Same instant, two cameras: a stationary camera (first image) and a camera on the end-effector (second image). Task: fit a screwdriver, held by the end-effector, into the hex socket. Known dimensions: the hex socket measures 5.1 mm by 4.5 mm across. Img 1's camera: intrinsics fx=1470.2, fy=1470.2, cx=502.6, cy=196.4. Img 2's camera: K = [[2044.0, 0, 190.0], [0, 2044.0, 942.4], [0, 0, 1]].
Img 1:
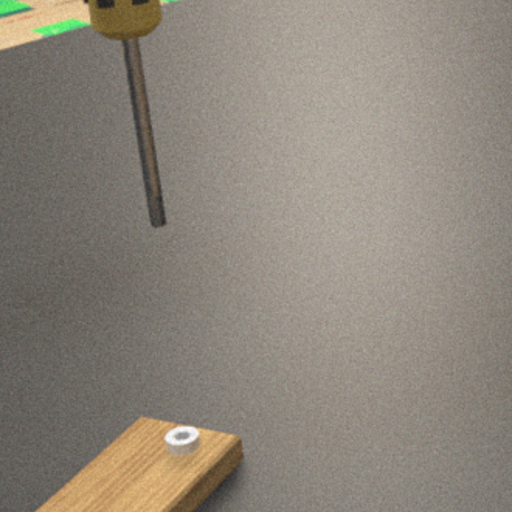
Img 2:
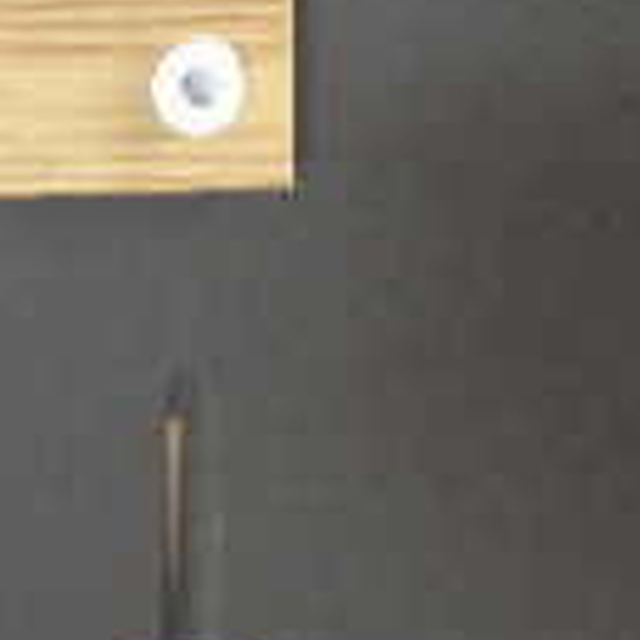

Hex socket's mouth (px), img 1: (181, 435)
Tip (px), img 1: (158, 225)
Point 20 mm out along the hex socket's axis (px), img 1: (174, 380)
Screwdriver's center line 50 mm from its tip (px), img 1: (133, 61)
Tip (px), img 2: (190, 390)
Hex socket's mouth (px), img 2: (197, 90)
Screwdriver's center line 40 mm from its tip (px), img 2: (190, 612)
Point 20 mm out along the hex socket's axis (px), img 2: (195, 152)
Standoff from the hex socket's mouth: 72.9 mm
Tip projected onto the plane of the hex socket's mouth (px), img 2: (198, 111)
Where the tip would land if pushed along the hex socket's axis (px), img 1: (188, 436)

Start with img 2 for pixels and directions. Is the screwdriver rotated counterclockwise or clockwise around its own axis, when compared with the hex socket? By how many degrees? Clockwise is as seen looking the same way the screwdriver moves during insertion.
Hard to tell from this view: probably between 25.0° clockwise and 5.0° counterclockwise. I'd look again from closer, or from another side.

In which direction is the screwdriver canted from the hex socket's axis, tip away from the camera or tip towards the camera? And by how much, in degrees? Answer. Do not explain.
Away, 1.5°

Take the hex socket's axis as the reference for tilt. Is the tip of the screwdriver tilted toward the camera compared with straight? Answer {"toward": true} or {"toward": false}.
{"toward": false}

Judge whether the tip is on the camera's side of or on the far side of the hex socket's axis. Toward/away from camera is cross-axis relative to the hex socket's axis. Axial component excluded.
Far side

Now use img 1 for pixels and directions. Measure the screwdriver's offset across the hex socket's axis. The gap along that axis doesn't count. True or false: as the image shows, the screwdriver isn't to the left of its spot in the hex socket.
True

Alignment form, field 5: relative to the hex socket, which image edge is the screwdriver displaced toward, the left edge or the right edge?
Right edge
